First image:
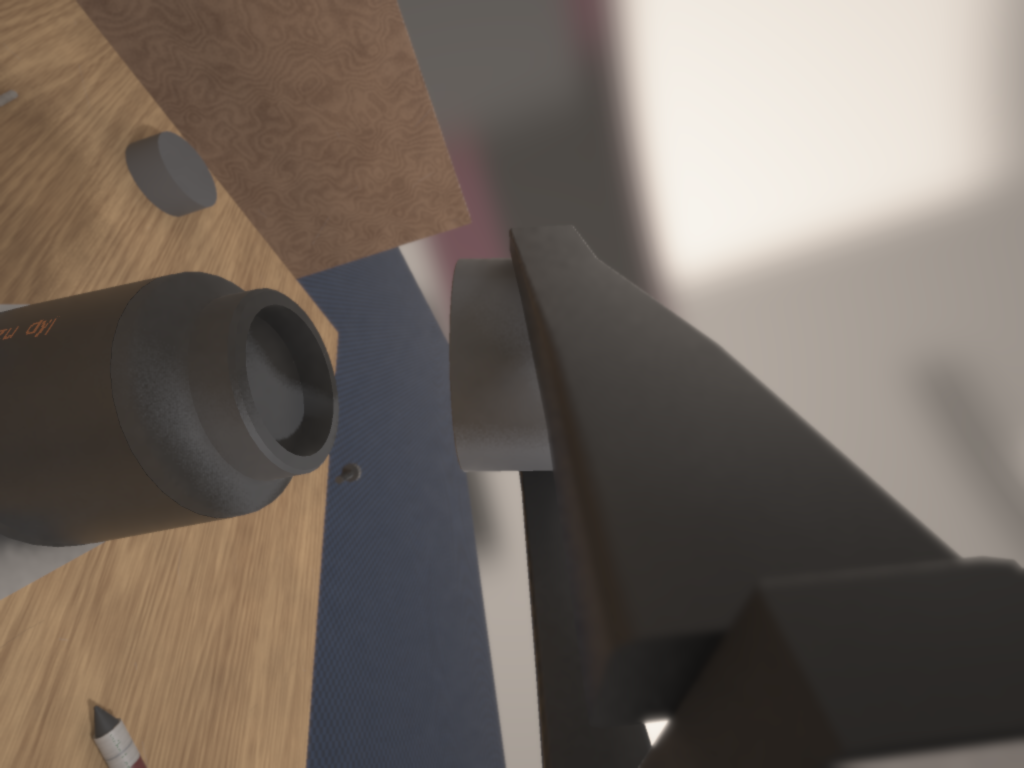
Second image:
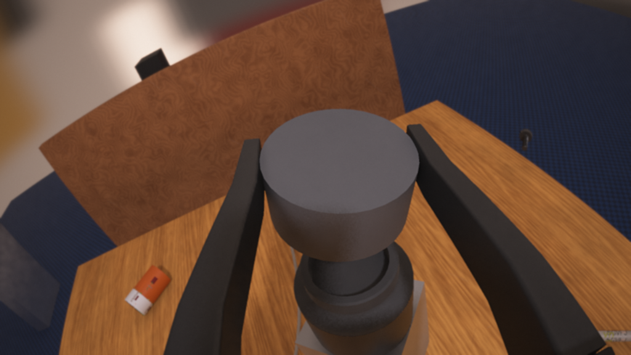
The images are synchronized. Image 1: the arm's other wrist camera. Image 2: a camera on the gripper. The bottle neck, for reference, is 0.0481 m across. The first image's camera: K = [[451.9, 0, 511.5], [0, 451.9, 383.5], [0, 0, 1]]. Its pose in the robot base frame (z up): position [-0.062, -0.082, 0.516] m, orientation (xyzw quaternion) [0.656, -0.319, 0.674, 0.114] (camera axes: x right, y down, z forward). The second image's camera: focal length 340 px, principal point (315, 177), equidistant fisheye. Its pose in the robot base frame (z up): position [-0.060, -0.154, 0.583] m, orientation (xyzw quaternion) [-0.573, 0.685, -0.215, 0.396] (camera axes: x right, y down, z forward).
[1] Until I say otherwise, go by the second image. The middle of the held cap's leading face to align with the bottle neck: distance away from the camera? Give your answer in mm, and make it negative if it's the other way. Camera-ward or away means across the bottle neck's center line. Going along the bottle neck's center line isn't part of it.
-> +5.1

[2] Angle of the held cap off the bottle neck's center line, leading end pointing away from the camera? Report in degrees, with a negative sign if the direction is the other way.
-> +5

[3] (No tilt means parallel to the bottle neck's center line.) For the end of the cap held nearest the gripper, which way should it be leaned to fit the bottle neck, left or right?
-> left

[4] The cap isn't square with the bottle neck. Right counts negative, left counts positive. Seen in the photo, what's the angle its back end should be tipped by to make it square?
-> 10°

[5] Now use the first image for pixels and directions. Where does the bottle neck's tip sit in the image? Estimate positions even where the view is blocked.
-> (296, 380)

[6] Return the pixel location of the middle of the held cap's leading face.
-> (463, 366)

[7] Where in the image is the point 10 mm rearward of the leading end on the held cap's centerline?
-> (503, 365)

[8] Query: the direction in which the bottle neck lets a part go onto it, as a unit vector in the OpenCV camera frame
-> [-0.98, 0.19, 0.05]

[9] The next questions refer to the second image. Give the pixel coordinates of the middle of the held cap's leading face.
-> (338, 203)

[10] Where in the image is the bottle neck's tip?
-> (348, 260)

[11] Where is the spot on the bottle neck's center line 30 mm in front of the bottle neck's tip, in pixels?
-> (337, 219)

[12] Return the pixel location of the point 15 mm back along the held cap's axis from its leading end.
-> (339, 173)

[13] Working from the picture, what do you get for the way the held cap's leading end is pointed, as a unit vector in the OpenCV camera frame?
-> [0.04, 0.72, 0.69]

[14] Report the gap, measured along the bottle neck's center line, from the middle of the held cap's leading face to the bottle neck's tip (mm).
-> 43.7

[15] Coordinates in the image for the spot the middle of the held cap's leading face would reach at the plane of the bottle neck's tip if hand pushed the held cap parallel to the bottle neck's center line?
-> (354, 267)

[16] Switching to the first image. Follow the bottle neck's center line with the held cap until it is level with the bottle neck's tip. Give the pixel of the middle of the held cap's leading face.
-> (295, 399)
